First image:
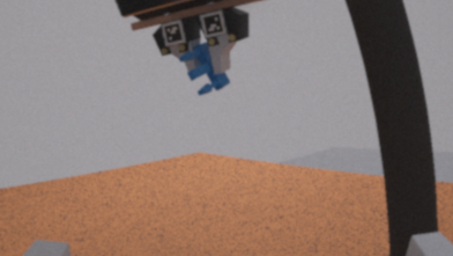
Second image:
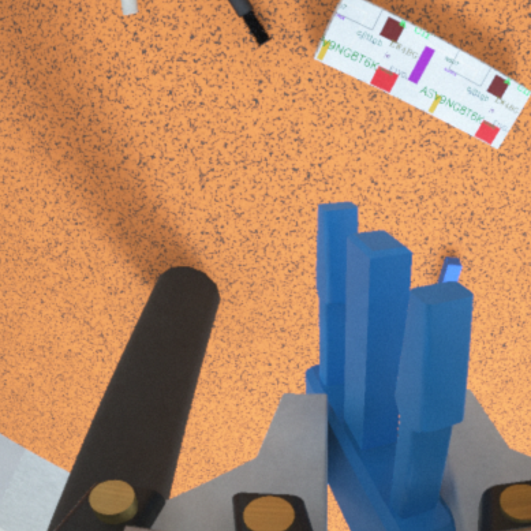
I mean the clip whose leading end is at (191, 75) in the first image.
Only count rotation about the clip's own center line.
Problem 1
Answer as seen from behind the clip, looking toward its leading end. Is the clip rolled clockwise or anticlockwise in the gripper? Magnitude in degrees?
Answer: Clockwise, 18°
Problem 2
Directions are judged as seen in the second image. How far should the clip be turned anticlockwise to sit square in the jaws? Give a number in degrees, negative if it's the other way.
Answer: -18
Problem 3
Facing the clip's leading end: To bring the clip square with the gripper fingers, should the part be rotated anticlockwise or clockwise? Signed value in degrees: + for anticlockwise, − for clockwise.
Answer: -18
